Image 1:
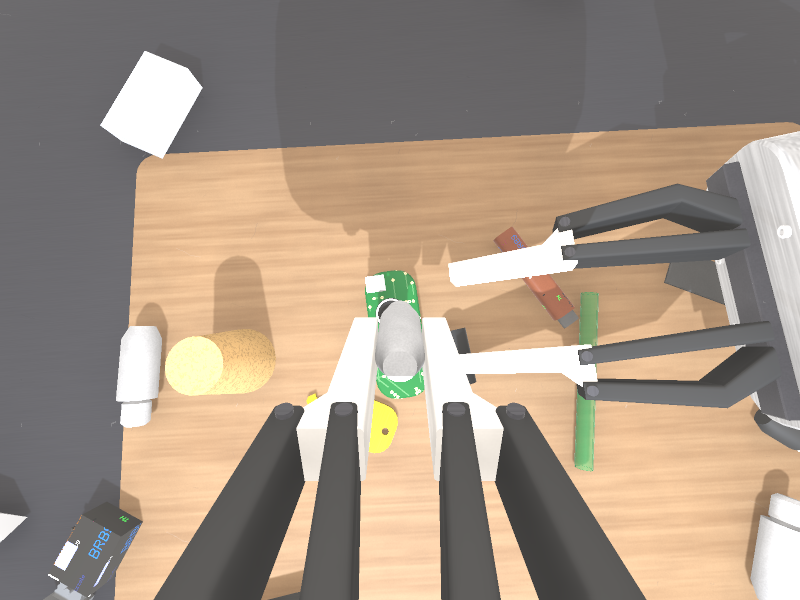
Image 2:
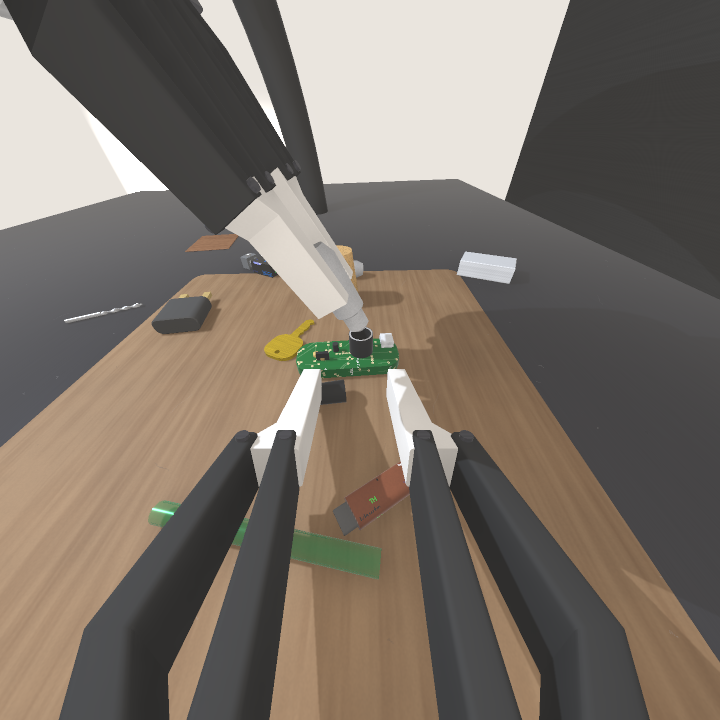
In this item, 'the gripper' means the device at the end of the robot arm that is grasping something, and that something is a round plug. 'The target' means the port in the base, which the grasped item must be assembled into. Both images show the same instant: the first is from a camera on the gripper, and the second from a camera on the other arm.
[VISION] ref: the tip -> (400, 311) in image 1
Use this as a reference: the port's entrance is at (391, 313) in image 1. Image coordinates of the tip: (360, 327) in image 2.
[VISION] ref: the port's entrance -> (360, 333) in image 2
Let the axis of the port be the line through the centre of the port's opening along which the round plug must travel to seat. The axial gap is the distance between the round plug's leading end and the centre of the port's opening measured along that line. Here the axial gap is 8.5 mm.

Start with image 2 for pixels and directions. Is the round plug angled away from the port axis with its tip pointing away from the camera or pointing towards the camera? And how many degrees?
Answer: towards, 2 degrees
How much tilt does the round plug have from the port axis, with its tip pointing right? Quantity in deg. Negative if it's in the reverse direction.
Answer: 26
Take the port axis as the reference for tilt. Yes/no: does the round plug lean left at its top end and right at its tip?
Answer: yes
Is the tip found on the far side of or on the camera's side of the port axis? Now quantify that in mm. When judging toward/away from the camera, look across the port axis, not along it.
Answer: camera's side, 4.6 mm
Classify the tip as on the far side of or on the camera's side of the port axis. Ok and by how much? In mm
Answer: camera's side, 4.6 mm
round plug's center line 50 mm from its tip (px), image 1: (400, 362)
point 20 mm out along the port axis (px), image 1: (389, 309)
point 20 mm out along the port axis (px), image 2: (360, 307)
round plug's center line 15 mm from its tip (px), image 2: (348, 308)
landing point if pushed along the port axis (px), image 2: (360, 337)
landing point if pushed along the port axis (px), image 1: (400, 313)
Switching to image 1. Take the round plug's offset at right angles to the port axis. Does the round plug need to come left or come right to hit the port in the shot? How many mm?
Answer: Left, 4.6 mm
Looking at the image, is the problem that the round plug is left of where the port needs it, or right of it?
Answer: It's right of it.
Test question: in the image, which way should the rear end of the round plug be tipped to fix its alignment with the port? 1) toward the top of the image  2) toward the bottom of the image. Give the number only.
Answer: 1
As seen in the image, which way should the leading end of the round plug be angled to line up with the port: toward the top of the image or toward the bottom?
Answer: bottom
